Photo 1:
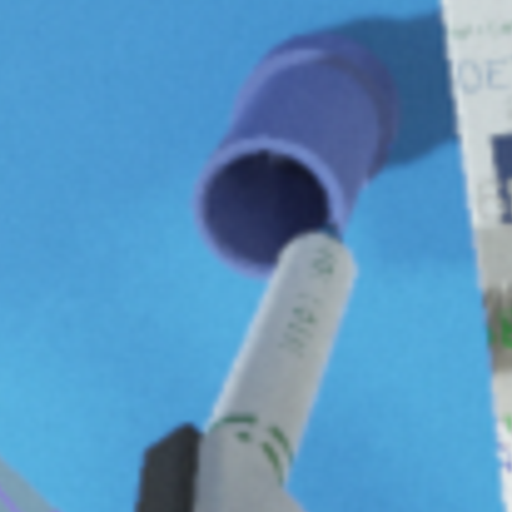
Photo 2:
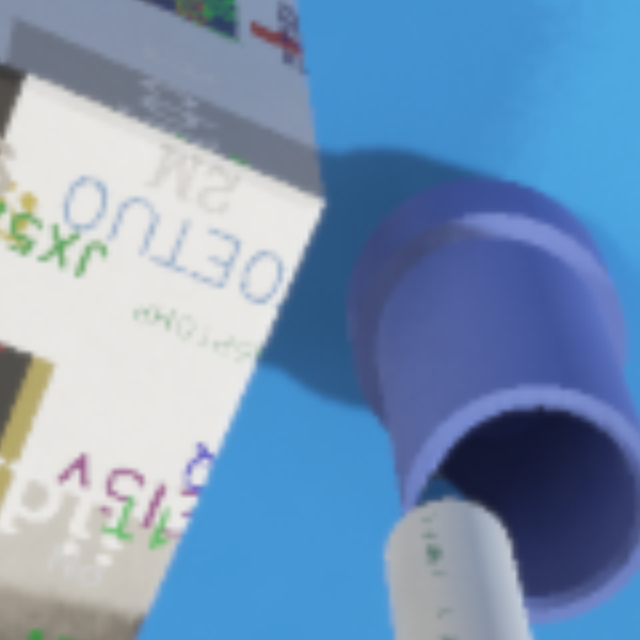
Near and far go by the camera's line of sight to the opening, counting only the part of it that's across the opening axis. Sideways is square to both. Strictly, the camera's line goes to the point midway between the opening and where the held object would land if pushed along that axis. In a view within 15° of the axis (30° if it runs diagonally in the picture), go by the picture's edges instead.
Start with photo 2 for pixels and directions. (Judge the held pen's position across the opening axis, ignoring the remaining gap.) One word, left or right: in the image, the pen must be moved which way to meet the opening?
right
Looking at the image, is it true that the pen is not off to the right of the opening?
Yes
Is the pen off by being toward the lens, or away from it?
Toward the lens, 6.4 mm.
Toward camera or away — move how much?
6.4 mm away from the camera.
